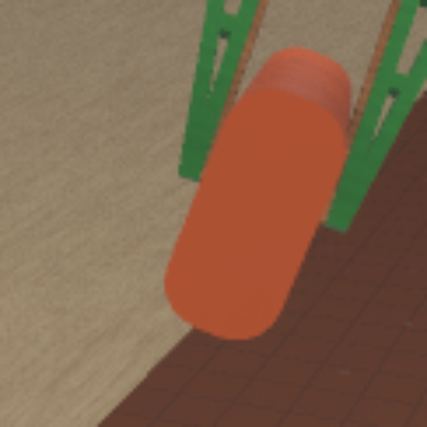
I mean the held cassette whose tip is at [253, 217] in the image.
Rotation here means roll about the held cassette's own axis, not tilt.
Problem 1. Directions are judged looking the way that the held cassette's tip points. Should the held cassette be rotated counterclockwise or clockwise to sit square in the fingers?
Clockwise
